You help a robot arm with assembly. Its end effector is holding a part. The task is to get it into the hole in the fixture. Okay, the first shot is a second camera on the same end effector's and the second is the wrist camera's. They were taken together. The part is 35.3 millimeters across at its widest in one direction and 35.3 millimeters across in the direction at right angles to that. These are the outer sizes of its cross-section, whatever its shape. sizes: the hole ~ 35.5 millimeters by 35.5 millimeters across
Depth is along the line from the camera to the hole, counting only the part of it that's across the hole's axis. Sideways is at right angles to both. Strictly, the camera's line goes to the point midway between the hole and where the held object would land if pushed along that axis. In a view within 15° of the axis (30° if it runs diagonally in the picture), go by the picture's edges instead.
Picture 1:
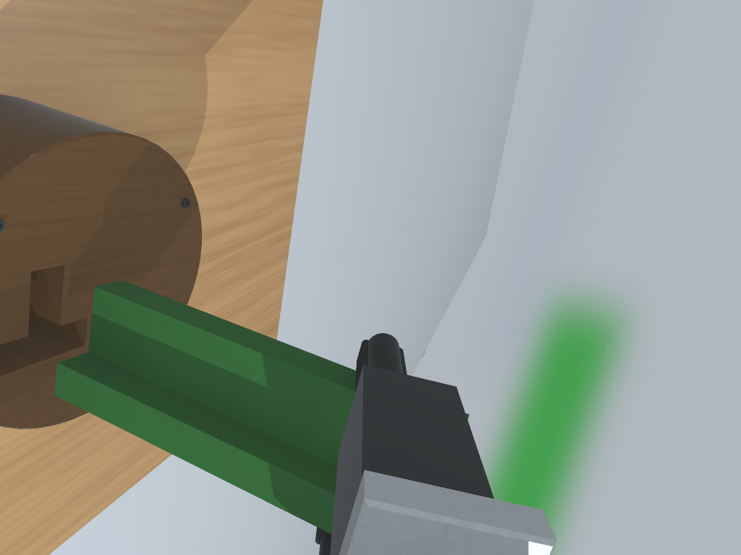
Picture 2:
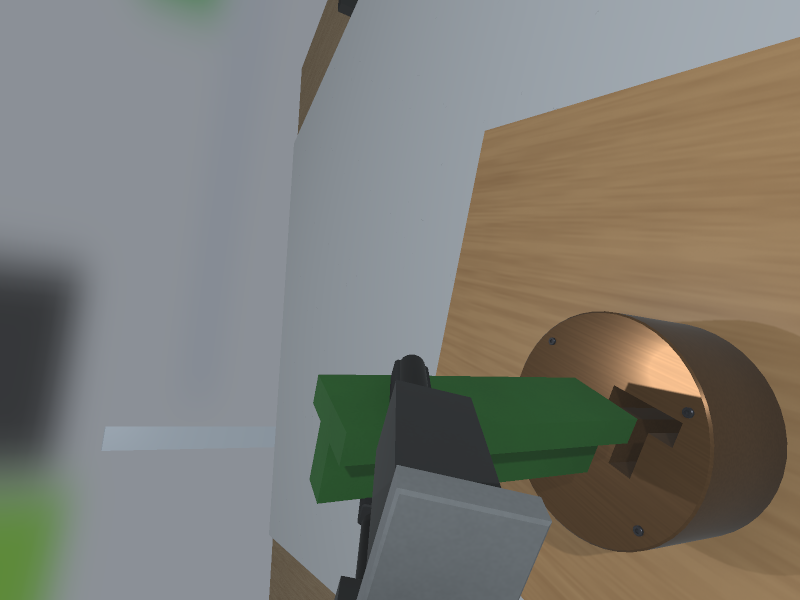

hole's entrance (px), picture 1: (45, 315)
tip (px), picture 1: (104, 331)
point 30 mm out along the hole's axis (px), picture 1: (110, 347)
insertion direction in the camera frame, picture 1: [-0.89, -0.33, 0.31]
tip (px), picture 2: (590, 431)
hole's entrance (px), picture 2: (632, 437)
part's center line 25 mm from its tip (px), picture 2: (549, 433)
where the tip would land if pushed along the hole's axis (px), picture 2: (621, 430)
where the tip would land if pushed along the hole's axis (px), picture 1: (61, 310)
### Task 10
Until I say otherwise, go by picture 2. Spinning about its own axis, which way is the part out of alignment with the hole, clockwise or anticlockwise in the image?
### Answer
It's out clockwise.
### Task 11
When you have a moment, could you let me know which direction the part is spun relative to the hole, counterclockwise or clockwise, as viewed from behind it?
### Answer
Clockwise
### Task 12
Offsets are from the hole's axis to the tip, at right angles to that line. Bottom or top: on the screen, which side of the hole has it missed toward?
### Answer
top
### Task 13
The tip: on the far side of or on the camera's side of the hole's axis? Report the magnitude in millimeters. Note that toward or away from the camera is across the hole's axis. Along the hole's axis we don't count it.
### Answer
5.2 mm to the far side
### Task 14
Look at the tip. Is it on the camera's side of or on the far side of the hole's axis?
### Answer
far side
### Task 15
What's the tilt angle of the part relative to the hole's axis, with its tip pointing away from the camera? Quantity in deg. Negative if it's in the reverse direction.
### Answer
-1.2
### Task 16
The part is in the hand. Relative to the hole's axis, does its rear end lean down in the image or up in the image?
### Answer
down
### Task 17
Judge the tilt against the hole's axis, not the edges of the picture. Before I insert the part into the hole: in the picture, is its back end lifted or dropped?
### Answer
Dropped
